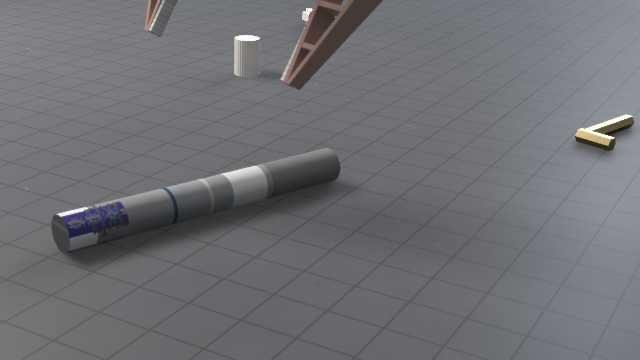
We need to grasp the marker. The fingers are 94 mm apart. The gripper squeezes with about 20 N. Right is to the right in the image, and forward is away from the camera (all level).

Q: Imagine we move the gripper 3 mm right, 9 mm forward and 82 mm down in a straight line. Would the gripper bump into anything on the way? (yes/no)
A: yes
